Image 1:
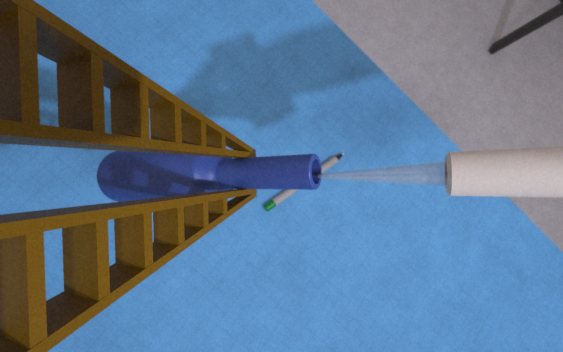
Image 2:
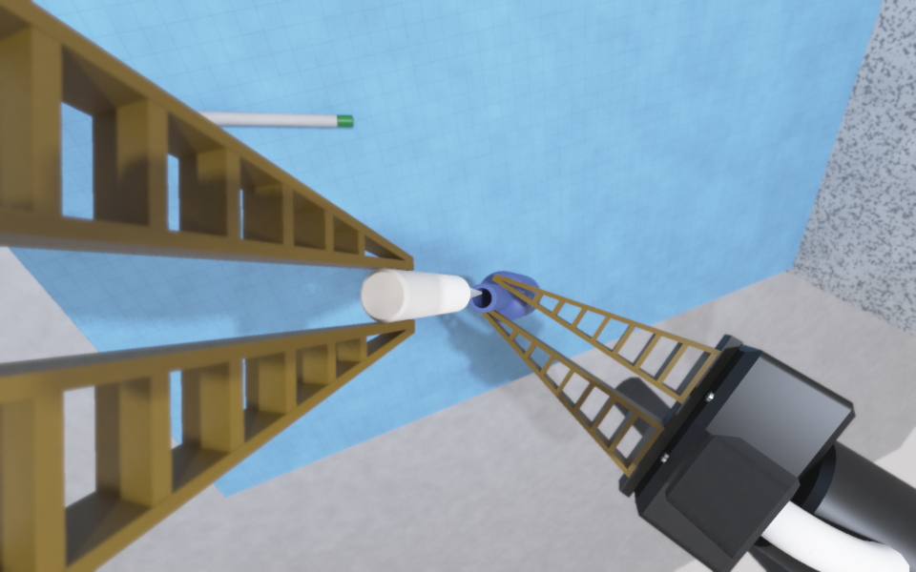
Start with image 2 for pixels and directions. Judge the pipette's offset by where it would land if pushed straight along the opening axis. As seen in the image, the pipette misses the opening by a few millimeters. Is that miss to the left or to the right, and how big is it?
To the left, 0.8 mm
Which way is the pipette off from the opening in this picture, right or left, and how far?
Left, 0.8 mm
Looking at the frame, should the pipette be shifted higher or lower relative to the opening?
Lower
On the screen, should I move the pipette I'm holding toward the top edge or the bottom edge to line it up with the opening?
bottom
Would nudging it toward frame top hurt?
Yes
